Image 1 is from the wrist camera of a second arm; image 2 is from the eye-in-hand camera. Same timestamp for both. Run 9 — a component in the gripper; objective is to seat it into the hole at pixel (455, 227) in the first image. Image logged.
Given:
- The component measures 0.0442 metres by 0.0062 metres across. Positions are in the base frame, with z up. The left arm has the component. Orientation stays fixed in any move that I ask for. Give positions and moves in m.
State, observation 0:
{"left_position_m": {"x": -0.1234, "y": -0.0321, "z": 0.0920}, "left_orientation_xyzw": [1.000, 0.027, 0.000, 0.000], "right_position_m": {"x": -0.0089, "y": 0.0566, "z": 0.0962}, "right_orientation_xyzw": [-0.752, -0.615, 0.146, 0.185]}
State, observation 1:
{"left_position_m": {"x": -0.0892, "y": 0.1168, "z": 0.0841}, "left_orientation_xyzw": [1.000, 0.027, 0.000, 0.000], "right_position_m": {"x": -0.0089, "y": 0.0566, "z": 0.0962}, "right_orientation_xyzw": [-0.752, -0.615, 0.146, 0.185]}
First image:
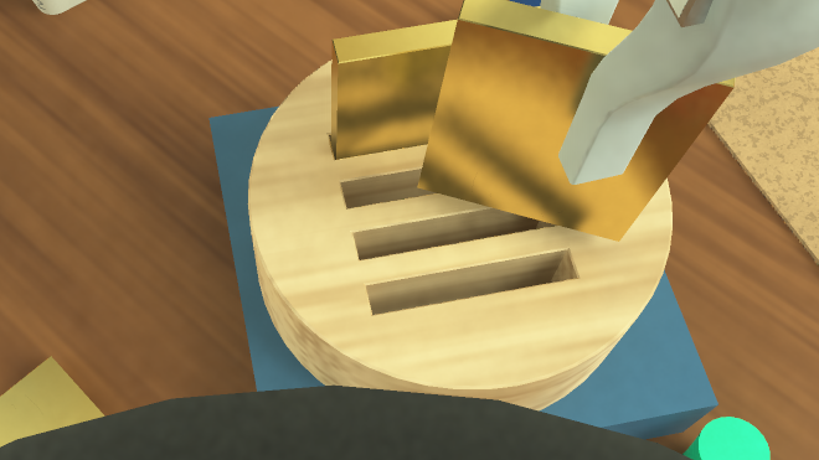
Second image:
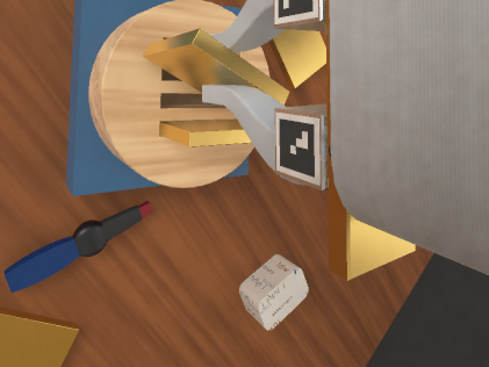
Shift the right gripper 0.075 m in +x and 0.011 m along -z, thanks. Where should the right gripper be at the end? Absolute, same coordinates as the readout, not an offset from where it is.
{"x": 0.0661, "y": 0.0566, "z": 0.0852}
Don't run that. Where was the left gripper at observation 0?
{"x": -0.1234, "y": -0.0321, "z": 0.0920}
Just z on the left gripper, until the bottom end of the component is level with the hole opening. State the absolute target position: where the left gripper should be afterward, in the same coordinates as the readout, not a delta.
{"x": -0.0892, "y": 0.1168, "z": 0.0786}
